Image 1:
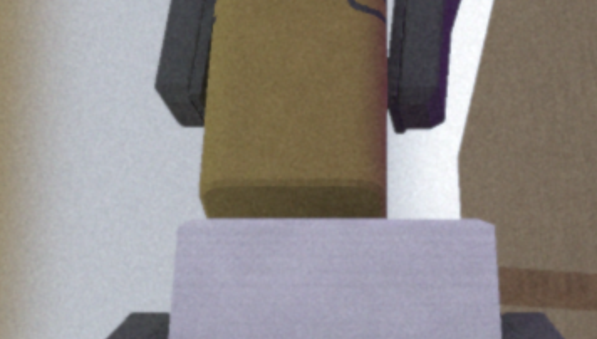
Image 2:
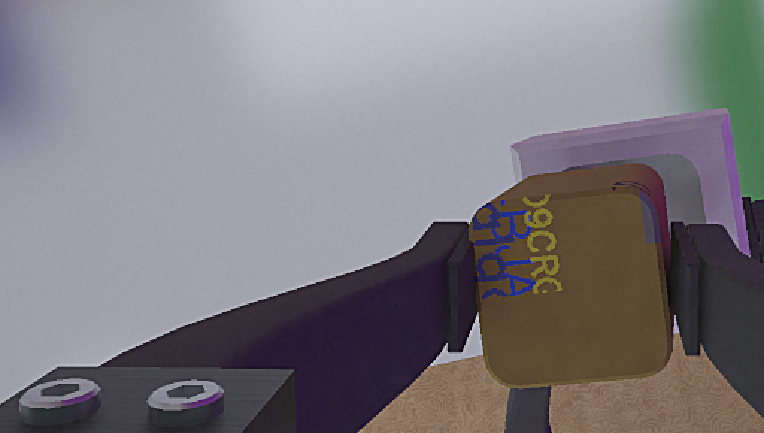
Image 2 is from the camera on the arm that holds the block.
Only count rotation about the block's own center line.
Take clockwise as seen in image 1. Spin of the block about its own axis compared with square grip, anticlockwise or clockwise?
Clockwise
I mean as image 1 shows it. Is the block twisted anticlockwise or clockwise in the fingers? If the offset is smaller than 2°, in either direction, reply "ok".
Clockwise
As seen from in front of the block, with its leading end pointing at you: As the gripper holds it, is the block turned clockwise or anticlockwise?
Clockwise
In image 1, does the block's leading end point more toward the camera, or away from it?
Toward
